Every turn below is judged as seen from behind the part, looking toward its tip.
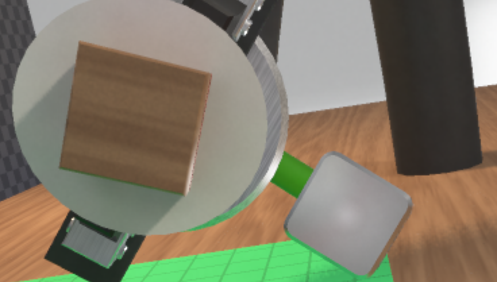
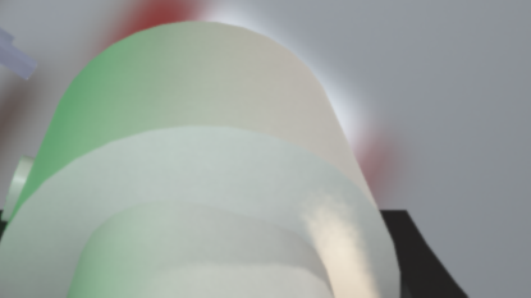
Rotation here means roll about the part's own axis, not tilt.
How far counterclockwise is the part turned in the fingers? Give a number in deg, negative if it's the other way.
-18

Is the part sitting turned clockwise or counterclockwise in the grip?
clockwise
